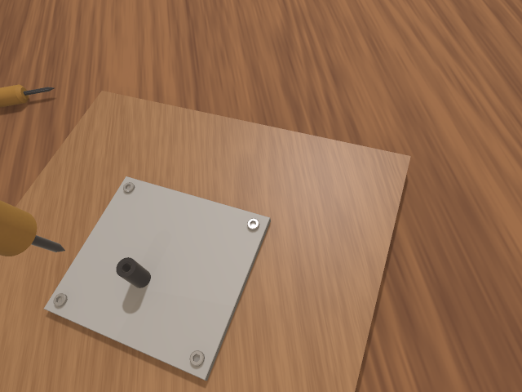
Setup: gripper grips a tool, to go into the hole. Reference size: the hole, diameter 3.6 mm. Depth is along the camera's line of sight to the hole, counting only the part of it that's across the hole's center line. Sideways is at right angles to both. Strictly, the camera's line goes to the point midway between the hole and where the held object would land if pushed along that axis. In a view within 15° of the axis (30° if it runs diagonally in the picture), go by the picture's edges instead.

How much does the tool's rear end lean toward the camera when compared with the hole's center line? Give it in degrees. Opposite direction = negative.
8
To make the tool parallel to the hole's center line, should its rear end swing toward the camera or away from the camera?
away
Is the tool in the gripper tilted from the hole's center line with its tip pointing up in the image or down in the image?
up
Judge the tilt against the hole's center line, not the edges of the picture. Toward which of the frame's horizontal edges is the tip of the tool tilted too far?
Toward the top edge
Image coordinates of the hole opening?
[125, 267]
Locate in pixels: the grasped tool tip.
[64, 250]
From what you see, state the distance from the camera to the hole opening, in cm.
15.3 cm
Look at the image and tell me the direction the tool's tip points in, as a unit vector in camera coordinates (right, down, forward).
[0.08, 0.33, 0.94]
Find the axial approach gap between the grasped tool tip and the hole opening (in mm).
32 mm
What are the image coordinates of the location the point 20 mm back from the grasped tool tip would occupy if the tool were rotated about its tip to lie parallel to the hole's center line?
[17, 221]
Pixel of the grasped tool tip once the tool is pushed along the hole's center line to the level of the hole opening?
[115, 282]
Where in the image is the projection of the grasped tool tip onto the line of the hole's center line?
[78, 231]
